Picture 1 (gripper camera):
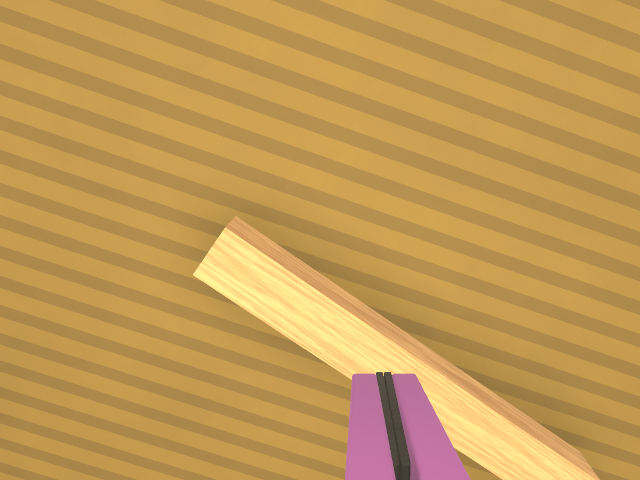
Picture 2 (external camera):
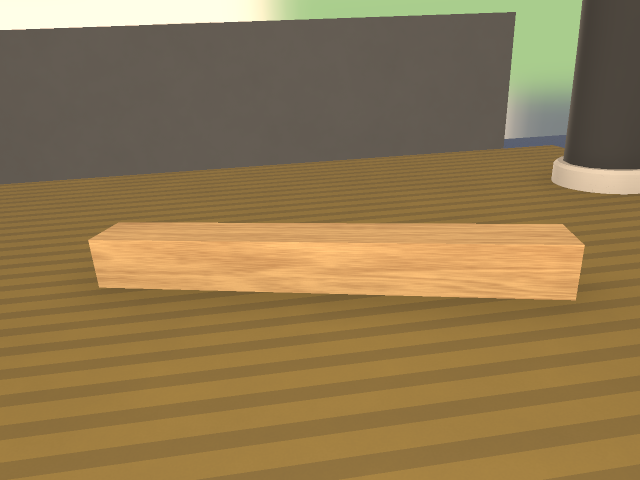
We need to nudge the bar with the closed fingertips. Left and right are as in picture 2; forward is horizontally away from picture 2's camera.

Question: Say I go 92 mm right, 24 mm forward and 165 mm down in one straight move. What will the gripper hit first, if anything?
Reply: Nothing
